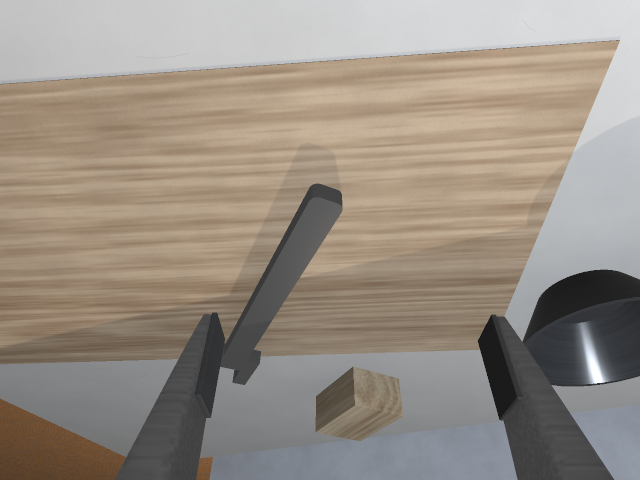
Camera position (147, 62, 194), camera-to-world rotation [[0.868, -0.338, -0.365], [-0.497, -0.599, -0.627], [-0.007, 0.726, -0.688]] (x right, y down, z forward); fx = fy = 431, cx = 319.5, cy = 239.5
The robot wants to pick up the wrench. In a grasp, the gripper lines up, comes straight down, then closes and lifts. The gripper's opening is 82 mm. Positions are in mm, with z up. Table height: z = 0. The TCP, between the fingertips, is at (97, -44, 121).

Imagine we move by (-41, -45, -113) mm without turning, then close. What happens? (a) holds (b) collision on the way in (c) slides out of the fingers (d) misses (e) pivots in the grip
e

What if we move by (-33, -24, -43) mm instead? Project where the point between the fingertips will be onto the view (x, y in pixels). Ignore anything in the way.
(306, 288)

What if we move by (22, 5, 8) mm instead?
(416, 319)

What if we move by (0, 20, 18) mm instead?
(320, 350)

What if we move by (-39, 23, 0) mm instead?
(208, 324)

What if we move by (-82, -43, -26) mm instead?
(239, 365)

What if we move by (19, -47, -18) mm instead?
(447, 331)

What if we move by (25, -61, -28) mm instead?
(466, 322)
